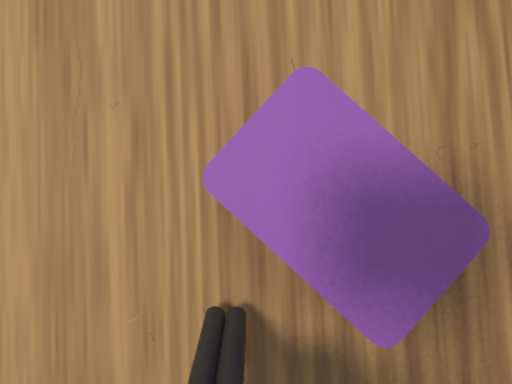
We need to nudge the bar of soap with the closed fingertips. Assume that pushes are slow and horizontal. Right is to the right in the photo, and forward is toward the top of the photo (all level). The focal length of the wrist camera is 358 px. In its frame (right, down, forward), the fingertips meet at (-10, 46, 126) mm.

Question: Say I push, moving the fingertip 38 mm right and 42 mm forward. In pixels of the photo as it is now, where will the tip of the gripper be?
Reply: (333, 202)

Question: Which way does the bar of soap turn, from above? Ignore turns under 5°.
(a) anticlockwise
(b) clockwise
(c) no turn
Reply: c
